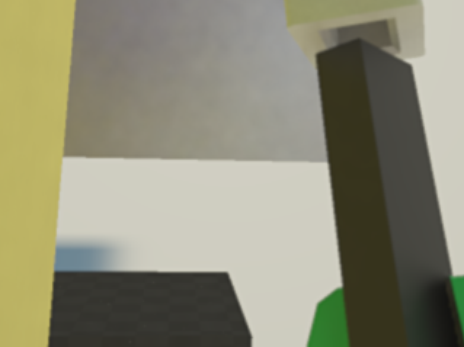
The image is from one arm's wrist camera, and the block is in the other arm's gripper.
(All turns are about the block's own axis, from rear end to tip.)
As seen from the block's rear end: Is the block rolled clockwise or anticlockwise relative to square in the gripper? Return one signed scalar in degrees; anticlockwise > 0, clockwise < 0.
25
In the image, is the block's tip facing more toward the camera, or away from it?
away
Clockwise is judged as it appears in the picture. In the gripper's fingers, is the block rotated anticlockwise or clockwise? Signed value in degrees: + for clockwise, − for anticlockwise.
-25
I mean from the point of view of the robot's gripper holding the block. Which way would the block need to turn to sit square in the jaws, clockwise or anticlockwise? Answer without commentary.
clockwise
